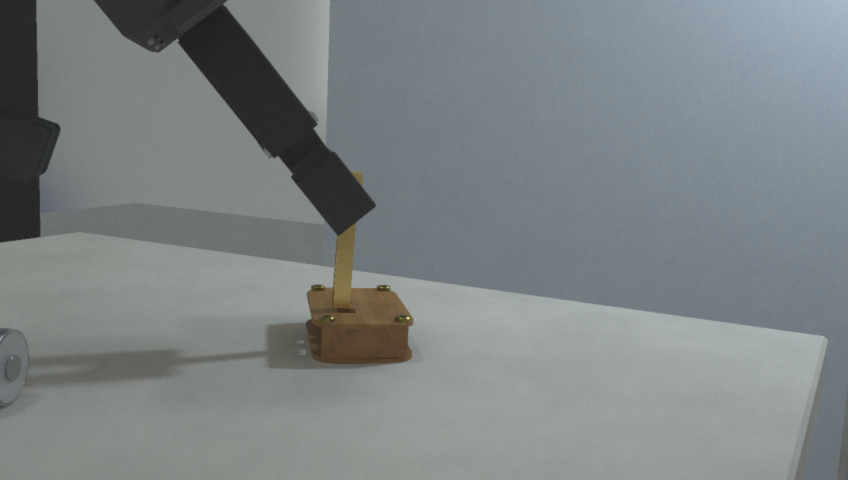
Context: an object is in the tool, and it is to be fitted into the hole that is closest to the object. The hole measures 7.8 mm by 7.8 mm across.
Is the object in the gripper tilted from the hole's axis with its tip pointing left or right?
left

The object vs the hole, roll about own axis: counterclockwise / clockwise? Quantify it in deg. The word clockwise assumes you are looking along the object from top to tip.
Unclear from this view: probably between 2 degrees clockwise and 27 degrees counterclockwise. A closer look or another angle would help.

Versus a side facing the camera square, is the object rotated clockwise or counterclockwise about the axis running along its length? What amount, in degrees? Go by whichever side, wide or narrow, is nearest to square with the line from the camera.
Can't tell exactly from this view: probably between 3 degrees clockwise and 26 degrees counterclockwise. A closer look or another angle would help.
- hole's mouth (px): [346, 310]
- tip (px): [340, 306]
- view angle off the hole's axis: 77 degrees
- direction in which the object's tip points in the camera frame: [-0.08, 0.99, 0.12]
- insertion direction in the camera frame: [-0.04, 0.99, 0.14]
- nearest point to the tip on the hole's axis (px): [346, 307]
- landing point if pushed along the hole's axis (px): [340, 309]
